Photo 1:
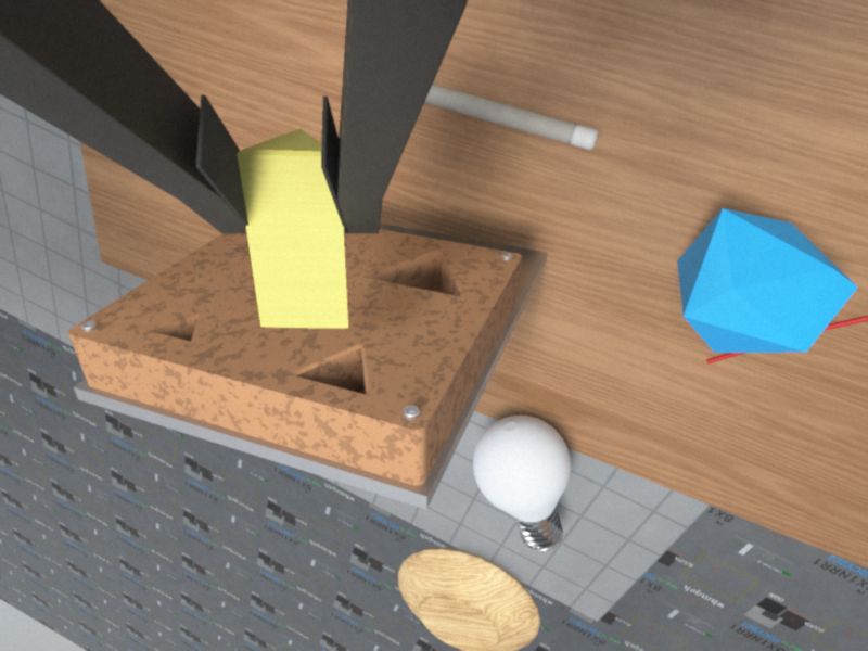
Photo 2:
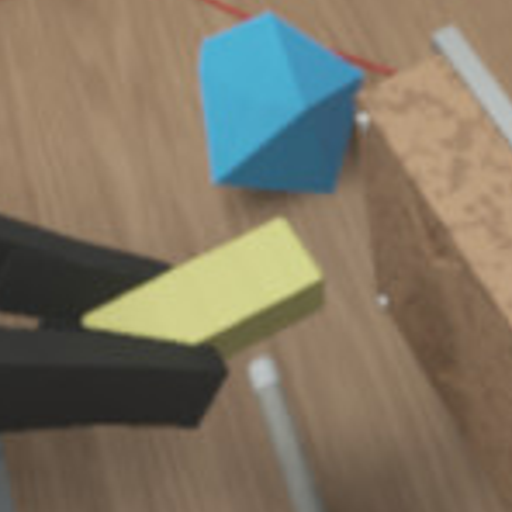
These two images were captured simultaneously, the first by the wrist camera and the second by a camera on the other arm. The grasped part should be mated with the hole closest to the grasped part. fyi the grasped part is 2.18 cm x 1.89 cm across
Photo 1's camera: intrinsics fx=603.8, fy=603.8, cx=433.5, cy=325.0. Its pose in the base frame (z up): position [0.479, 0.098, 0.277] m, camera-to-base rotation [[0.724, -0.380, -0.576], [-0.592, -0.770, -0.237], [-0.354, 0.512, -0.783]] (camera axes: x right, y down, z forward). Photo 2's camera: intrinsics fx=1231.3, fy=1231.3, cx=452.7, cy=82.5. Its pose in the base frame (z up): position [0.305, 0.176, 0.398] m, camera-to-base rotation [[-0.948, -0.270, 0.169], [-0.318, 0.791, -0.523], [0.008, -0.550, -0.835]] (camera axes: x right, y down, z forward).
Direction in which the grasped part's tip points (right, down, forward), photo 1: [-0.04, 0.83, 0.56]
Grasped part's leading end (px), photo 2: (311, 266)

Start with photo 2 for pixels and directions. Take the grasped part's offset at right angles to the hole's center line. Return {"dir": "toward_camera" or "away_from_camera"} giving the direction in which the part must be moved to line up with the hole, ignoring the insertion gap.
{"dir": "away_from_camera"}

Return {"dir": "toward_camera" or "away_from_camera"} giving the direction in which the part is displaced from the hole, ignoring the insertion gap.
{"dir": "toward_camera"}
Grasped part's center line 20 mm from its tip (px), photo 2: (222, 311)
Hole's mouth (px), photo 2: (429, 236)
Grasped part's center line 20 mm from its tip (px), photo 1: (302, 246)
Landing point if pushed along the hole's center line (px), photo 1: (318, 398)
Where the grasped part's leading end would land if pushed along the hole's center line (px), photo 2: (428, 204)
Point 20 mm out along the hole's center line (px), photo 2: (351, 278)
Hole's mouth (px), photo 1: (340, 369)

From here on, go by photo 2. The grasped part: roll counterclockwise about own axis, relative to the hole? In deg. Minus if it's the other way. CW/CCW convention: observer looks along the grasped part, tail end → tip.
22

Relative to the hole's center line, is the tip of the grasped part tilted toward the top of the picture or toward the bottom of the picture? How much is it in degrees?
1° down

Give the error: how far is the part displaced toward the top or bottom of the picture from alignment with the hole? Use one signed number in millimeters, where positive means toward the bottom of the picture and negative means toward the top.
-6.3 mm

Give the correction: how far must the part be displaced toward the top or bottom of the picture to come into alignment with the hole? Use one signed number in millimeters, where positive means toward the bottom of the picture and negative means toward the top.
+6.3 mm

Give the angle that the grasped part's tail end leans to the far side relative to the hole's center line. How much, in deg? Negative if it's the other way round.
1
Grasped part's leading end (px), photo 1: (308, 316)
